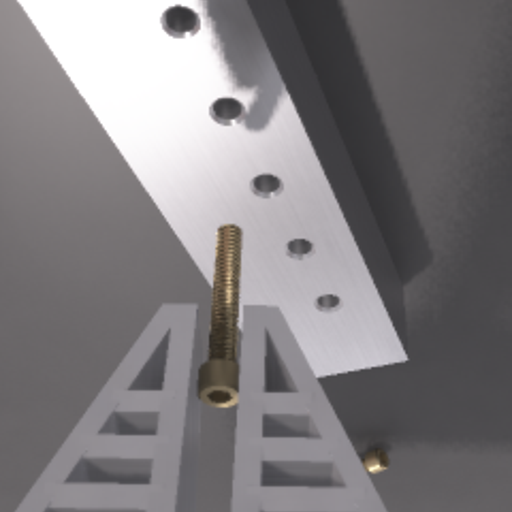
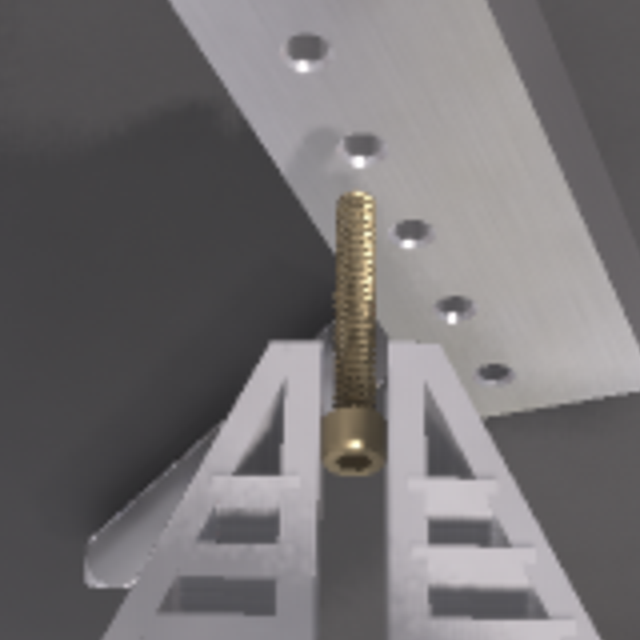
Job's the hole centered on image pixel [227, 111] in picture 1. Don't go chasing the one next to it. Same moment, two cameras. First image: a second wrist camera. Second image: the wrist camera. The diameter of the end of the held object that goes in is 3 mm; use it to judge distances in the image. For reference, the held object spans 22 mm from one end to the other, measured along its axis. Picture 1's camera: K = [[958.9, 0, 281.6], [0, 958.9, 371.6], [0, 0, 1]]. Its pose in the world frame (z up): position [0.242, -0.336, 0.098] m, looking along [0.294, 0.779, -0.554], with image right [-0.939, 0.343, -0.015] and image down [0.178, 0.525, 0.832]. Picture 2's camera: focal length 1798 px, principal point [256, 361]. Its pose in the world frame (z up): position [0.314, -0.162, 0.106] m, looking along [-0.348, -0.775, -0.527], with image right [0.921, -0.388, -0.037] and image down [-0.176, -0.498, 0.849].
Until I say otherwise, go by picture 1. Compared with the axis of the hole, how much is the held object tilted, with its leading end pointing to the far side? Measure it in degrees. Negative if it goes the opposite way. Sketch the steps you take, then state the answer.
If it were straight, the held object would be seen about 48° from end-on
It's seen about 48° from end-on
Its tail end leans 48 - 48 = 0°
Answer: 0
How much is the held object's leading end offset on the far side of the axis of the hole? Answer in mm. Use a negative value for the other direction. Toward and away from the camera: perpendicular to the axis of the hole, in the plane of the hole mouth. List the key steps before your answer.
Picture 1: leading end at [229, 231], hole at [227, 111]
Picture 2: leading end at [356, 201], hole at [362, 149]
Let g be the gap along the axis, d the offset away from picture 1's camera, and s the offset to the right in picture 1
s ≈ 1.1 mm
In picture 1 it looks 13.0 mm out along the axis: 0.66 g + 0.75 d - 0.01 s = 13.0
In picture 2 it looks 3.8 mm out along the axis: 0.78 g - 0.62 d - 0.06 s = 3.8
Solving: g = 11.0 mm, d = 7.6 mm
Answer: 7.6
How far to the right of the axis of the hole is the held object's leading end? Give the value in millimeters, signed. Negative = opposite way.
1.1
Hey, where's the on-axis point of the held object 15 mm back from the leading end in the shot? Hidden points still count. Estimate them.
[223, 339]
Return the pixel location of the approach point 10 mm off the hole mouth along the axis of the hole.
[223, 175]
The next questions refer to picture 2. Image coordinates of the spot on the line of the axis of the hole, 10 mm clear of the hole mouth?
[361, 250]
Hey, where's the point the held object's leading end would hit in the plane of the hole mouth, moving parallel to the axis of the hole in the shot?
[357, 87]
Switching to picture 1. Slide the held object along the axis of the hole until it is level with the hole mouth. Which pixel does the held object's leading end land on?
[234, 162]
